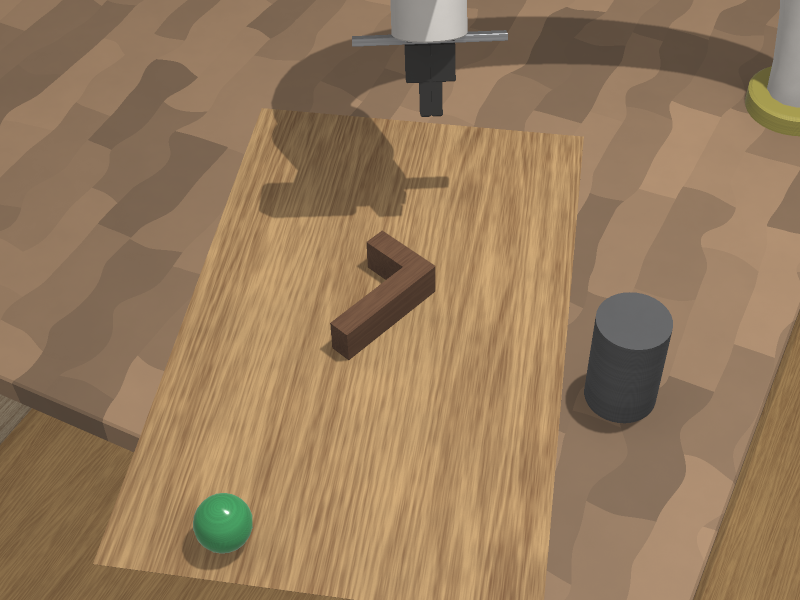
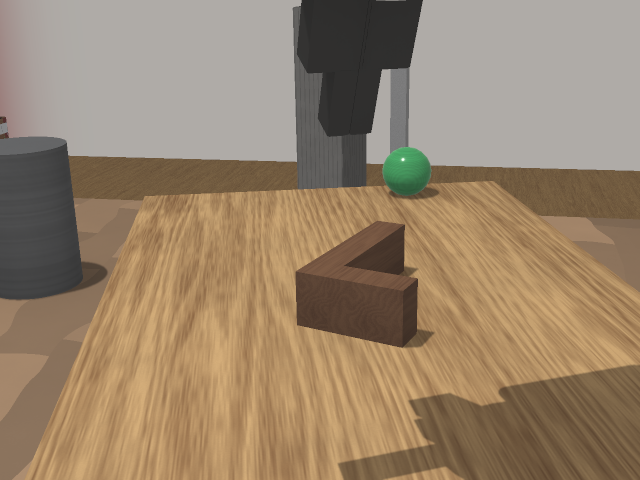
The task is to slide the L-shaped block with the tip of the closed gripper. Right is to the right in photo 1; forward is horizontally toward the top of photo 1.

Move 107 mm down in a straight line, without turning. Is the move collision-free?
Yes.
